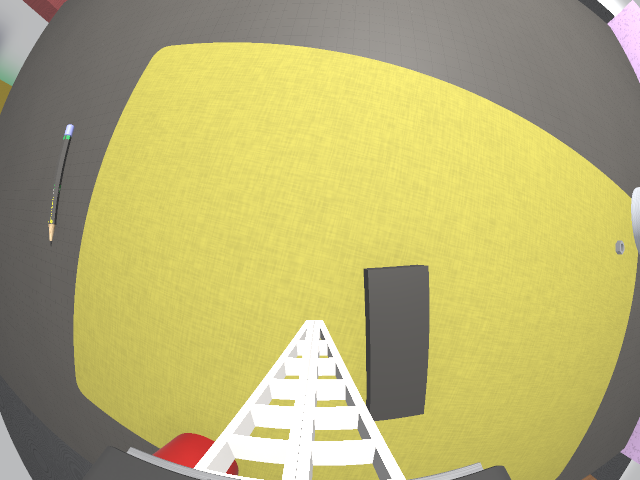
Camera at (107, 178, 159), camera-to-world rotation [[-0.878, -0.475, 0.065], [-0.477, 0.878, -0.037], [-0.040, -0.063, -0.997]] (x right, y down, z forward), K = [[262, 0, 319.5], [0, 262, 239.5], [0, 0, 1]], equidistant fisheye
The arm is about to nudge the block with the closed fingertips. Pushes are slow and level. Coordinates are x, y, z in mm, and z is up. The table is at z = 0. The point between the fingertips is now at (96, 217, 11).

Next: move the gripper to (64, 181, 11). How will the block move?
It slides, and turns clockwise by about 25° (seen from above).

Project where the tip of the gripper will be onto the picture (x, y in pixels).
(394, 295)

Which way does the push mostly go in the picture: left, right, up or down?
right

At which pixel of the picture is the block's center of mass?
(396, 345)

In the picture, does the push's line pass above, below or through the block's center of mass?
Above it

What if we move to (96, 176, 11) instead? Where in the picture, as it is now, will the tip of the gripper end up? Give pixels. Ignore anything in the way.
(349, 263)
